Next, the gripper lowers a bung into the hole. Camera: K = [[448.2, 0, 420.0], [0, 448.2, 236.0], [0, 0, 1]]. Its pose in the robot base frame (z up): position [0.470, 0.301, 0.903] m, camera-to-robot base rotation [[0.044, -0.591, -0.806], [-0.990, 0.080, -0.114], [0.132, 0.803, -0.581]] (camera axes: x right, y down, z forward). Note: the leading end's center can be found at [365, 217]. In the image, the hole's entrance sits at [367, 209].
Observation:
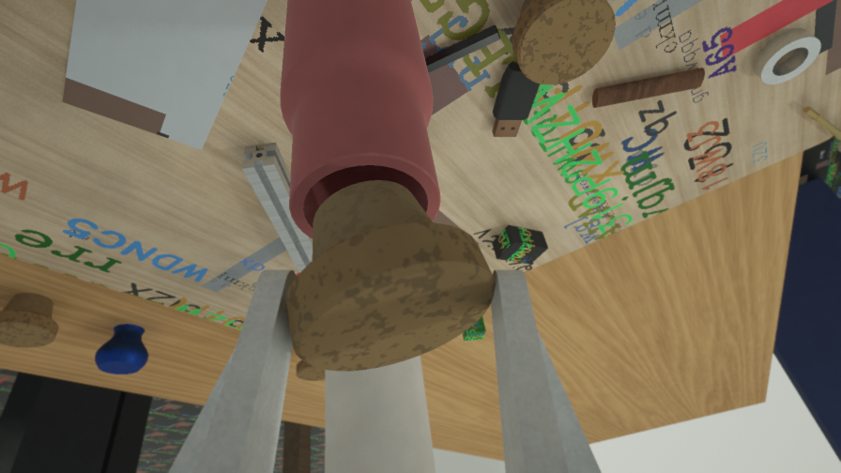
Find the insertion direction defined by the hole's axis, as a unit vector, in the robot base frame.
[0.00, 0.00, -1.00]
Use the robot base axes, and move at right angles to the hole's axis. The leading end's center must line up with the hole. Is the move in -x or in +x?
-x
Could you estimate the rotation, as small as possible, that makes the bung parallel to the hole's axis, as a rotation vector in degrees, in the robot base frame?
[-10, 1, 0]
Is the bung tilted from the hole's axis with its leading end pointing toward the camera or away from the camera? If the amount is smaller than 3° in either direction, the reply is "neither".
neither
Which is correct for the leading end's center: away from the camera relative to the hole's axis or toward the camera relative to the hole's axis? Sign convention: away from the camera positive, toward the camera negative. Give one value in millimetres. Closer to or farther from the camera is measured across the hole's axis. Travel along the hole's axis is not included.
-2.4
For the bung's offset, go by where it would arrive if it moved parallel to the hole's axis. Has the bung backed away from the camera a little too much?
No
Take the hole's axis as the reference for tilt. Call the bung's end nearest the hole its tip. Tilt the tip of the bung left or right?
Right
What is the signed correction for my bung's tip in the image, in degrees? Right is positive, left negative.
10°
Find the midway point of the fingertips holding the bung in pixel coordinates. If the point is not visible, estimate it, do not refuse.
[394, 275]
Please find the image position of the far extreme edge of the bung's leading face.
[368, 246]
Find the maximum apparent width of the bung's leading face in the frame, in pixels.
105 px
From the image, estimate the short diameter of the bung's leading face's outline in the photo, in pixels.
64 px
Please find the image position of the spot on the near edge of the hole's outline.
[363, 165]
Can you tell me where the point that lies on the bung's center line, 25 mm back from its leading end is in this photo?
[400, 325]
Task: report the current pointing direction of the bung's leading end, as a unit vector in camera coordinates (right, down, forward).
[-0.31, -0.78, 0.54]
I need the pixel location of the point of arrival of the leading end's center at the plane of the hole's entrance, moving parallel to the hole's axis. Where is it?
[364, 202]
